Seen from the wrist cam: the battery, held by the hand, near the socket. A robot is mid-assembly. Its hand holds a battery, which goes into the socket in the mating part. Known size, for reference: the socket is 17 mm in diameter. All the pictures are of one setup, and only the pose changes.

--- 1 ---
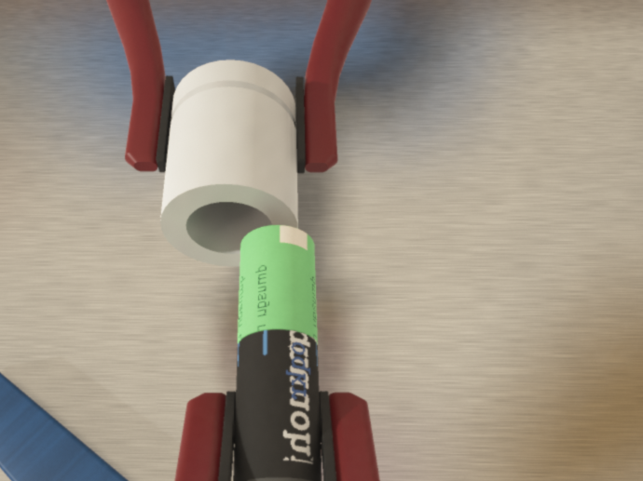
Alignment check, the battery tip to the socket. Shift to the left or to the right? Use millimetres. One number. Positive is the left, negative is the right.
9.4

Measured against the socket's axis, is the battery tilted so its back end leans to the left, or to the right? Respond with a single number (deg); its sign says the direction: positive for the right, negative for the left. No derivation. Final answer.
0

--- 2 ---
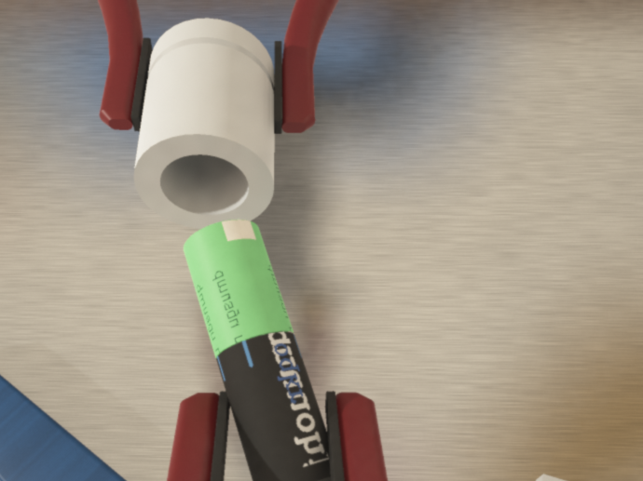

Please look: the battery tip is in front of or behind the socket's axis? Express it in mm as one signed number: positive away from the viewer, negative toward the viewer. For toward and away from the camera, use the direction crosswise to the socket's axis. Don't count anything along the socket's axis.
-0.8

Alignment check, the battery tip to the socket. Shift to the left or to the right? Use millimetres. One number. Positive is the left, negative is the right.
3.6

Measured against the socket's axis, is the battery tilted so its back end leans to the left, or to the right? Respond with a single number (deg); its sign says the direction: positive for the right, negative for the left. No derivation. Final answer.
19

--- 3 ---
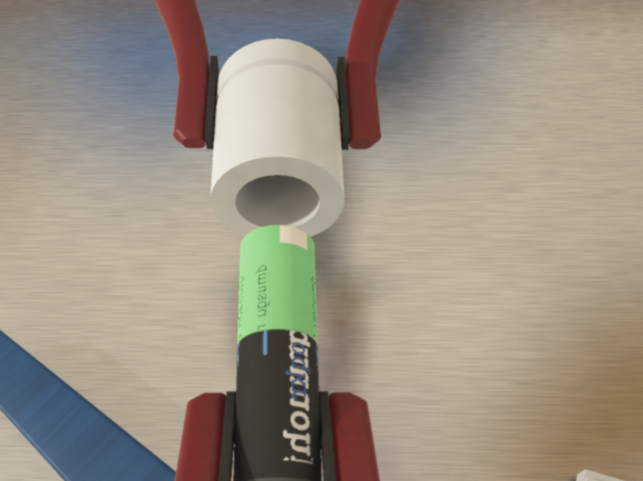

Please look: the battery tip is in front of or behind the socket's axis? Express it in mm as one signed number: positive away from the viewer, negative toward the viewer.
0.0

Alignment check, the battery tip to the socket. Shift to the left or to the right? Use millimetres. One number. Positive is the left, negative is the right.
0.0

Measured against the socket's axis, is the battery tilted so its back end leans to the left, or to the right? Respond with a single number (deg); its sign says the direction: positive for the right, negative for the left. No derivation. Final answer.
0

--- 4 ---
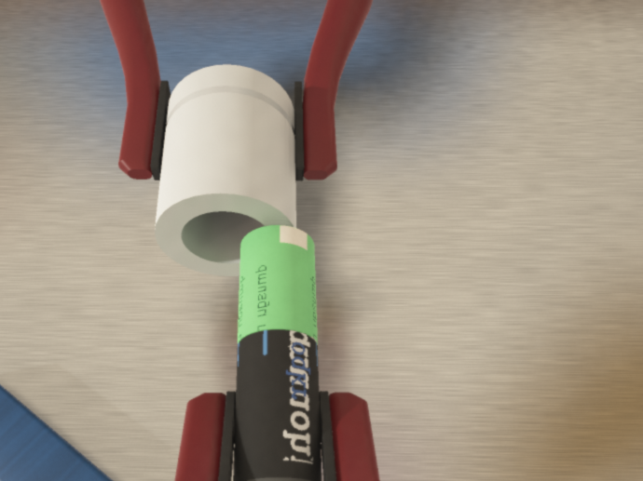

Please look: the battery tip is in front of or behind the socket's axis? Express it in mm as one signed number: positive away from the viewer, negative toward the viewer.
1.5

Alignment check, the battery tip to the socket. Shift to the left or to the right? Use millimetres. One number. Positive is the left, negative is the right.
9.9

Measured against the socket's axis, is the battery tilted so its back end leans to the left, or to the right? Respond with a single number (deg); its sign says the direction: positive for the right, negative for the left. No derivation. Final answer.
0

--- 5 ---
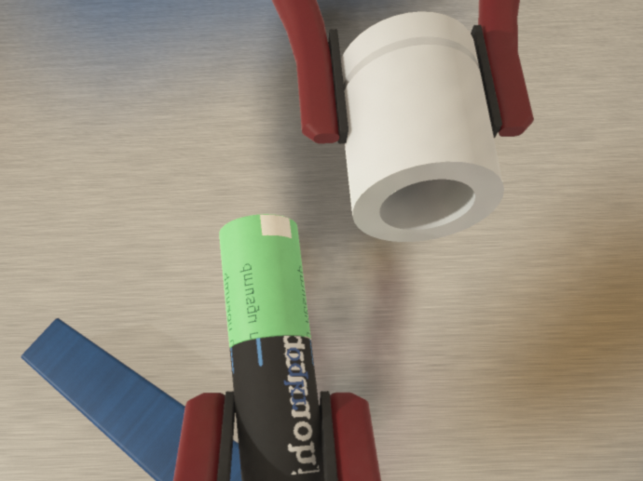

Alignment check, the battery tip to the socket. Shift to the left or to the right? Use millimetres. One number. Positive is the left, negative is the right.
-30.7

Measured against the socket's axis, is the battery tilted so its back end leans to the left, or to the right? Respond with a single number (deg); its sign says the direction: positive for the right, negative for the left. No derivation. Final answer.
2

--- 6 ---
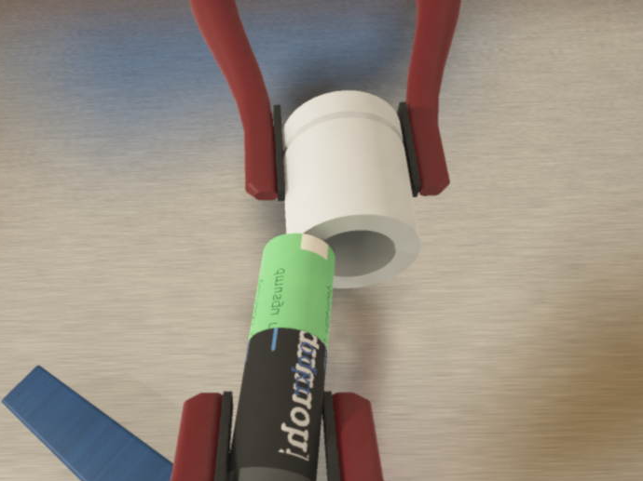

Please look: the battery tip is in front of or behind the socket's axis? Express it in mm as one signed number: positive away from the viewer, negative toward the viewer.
-3.6

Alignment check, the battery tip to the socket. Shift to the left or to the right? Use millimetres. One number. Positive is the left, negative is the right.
-10.9

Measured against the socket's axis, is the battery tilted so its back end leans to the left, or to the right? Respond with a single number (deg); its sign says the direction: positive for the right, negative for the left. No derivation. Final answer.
-8
